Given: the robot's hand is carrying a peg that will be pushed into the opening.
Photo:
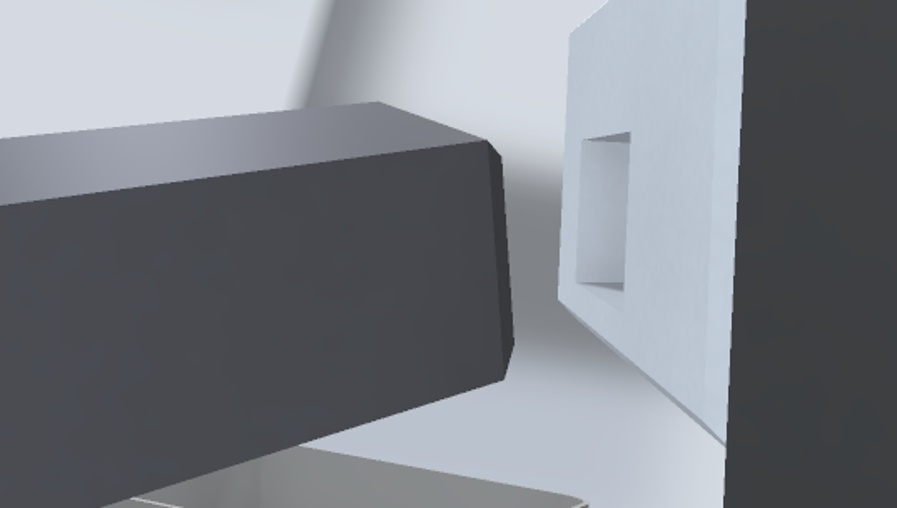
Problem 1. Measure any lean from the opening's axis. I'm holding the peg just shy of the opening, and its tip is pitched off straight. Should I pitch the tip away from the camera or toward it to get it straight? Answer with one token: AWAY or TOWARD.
TOWARD
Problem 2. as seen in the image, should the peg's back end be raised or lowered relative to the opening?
it should be raised.
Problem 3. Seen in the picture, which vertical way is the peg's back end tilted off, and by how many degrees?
Down, 11.7°
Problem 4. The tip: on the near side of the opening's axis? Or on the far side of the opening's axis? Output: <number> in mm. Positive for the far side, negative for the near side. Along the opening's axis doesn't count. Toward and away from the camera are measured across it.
-14.8
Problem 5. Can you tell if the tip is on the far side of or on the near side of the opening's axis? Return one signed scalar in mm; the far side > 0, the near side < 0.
-14.8
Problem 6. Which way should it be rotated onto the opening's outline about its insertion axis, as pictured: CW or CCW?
CCW
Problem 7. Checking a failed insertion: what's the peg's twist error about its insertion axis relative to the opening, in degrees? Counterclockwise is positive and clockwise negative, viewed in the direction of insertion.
-11.0°
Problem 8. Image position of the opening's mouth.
(599, 216)
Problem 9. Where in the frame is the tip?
(454, 221)
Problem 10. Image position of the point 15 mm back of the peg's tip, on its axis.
(140, 281)
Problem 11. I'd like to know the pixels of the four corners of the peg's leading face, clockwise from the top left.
(405, 120), (501, 157), (514, 343), (419, 269)
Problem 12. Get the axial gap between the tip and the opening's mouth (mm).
11.7 mm
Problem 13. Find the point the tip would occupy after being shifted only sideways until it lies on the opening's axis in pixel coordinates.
(443, 212)
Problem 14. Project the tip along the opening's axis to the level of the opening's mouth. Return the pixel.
(653, 225)
